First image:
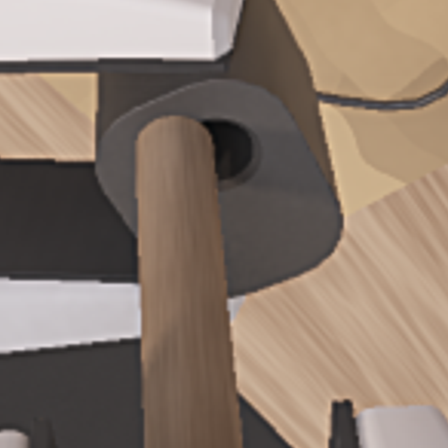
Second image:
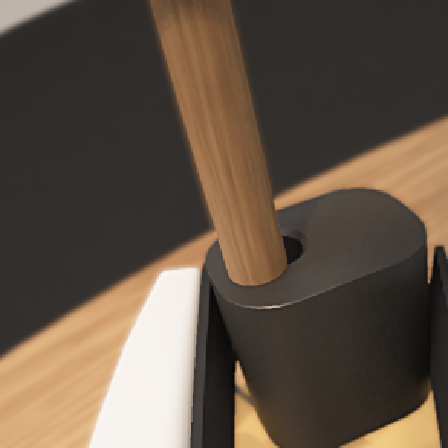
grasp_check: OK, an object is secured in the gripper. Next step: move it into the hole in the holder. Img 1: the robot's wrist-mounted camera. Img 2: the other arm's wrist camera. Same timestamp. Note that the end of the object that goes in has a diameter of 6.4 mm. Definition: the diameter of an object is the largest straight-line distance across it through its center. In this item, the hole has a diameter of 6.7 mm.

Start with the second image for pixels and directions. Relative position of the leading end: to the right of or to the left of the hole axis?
Left
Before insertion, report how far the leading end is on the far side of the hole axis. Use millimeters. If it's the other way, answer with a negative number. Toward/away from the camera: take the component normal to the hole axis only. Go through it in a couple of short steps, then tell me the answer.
The second image: leading end at x=257, y=266, hole at x=272, y=247
The first image: leading end at x=174, y=146, hole at x=215, y=155
Let g be the gap along the axis, d the offset away from the second image's camera, and s the offset to the right in the second image
s ≈ -2.0 mm
In the second image it looks -1.6 mm out along the axis: 0.83 g + 0.55 d + 0.01 s = -1.6
In the first image it looks -3.4 mm across the axis (right is positive): 0.99 d + 0.15 s = -3.4
Solving: g = 0.2 mm, d = -3.1 mm
Final answer: -3.1
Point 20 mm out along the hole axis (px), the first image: x=231, y=308
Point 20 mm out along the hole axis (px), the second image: x=232, y=79
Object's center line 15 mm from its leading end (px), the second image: x=225, y=141
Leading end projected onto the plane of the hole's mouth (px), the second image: x=258, y=267
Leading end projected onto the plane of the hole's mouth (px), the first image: x=174, y=145
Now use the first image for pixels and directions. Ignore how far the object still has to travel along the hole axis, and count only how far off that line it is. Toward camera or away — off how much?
1.4 mm toward the camera.
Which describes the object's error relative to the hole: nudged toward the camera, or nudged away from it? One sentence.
It's nudged toward the camera.
